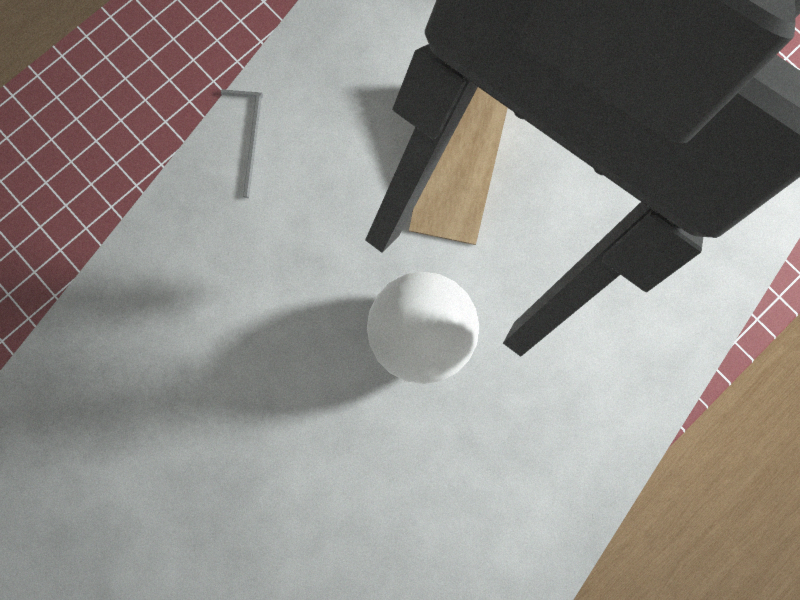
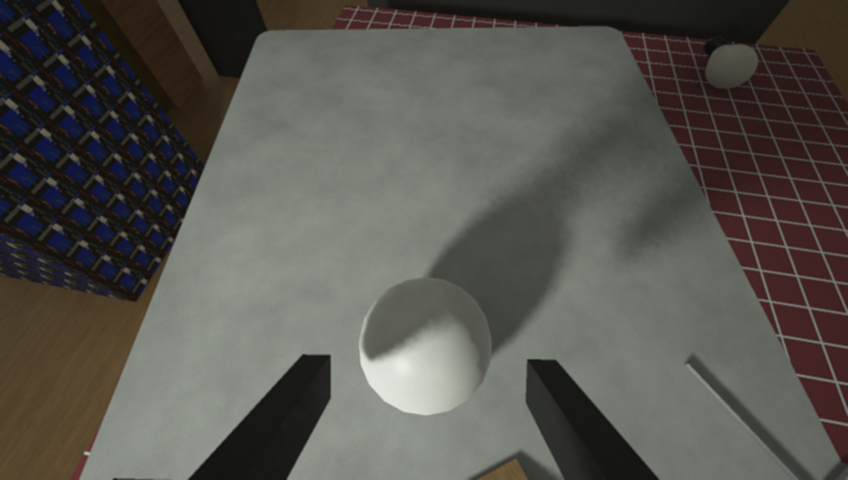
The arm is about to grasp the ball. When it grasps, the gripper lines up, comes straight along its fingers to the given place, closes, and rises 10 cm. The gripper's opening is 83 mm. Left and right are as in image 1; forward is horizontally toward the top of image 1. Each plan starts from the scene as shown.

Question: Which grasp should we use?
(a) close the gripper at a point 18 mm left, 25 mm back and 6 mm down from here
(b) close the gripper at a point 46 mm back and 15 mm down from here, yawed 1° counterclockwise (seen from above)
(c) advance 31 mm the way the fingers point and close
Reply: (c)

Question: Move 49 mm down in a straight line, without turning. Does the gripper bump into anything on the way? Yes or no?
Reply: No
